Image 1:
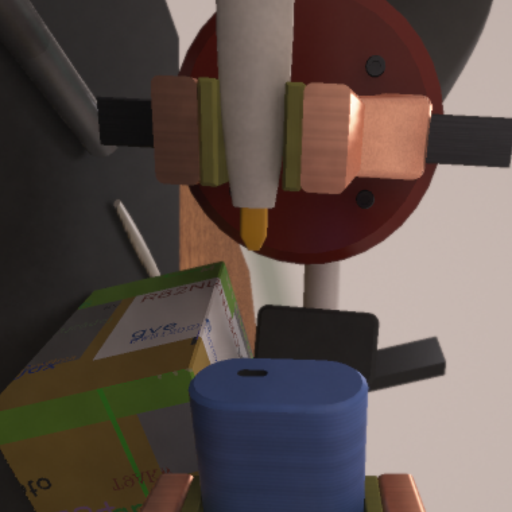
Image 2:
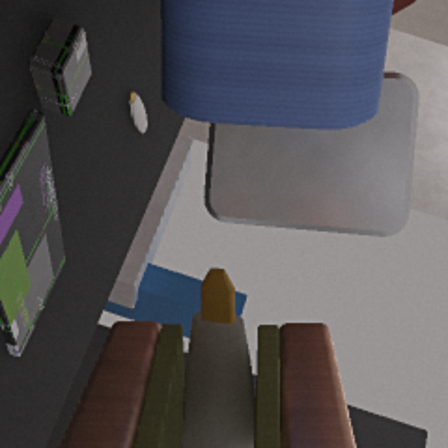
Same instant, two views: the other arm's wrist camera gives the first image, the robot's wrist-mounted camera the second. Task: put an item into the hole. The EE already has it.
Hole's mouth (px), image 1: (252, 373)
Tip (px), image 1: (253, 250)
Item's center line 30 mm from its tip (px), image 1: (255, 19)
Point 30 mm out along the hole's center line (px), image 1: (237, 152)
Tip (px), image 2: (217, 269)
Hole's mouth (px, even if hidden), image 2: (235, 107)
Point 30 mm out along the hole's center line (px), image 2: (226, 316)
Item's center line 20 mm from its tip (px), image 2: (219, 415)
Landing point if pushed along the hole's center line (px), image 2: (221, 149)
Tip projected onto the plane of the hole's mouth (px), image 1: (258, 340)

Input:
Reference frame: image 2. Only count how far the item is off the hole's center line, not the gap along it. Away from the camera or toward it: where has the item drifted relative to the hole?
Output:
Toward it

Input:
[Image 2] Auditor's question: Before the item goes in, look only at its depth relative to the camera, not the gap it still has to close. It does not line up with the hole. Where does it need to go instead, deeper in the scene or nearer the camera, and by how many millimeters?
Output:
Deeper in the scene, 10.3 mm

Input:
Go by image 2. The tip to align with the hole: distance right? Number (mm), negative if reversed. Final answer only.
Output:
1.3

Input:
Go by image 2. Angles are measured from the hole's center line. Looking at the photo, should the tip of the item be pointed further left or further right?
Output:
It should be pointed further right.

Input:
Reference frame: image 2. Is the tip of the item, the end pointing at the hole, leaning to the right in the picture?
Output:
No

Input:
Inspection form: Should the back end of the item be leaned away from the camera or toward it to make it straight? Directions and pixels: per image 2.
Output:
The back end should be leaned 5° away from the camera.

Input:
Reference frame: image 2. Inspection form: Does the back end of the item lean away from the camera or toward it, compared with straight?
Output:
The back end leans 5° toward the camera.

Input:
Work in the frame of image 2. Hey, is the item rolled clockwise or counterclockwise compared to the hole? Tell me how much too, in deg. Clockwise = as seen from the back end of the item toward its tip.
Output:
Counterclockwise, 12°

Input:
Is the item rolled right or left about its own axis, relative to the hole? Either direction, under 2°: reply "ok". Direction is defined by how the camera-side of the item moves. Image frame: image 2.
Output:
Left

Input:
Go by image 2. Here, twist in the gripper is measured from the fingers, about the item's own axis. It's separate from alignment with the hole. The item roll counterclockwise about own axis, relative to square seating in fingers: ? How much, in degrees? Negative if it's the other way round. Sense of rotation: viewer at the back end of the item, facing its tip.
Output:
12
